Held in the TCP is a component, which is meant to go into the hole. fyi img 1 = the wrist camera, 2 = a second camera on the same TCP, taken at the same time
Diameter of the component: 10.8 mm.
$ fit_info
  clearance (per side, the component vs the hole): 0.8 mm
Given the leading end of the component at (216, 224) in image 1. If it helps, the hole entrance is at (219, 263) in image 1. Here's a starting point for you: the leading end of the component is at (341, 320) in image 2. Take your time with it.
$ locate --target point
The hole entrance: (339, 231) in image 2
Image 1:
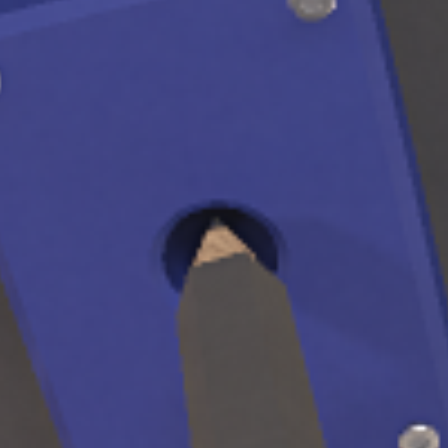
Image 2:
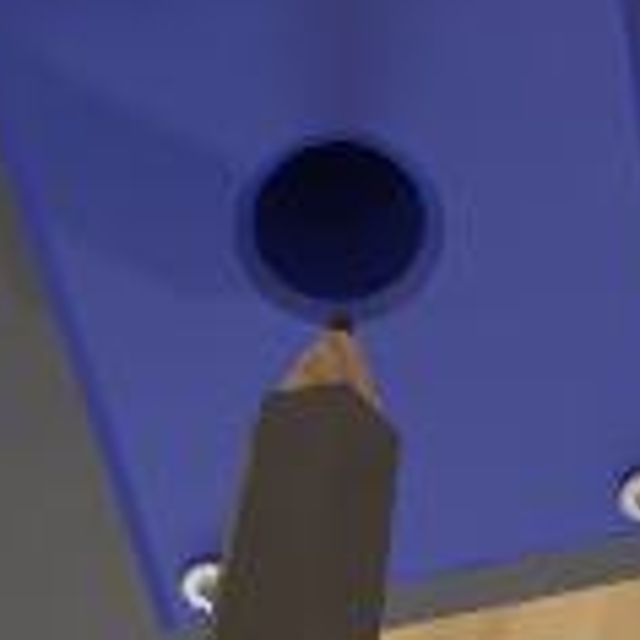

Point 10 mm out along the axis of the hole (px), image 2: (346, 298)
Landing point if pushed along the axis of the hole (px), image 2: (340, 304)
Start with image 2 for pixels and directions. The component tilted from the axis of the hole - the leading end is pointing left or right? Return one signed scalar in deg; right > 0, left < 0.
6.9
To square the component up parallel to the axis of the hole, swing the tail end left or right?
Right
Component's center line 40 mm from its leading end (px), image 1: (252, 419)
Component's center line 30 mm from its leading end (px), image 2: (304, 551)
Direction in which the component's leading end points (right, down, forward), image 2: [0.01, -0.61, 0.79]
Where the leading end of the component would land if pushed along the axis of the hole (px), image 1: (217, 214)
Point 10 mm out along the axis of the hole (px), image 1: (215, 305)
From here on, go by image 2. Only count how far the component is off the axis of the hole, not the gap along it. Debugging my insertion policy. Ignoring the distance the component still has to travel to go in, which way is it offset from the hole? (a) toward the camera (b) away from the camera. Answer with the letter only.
b
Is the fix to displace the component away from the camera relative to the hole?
No
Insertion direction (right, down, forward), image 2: [-0.11, -0.62, 0.78]
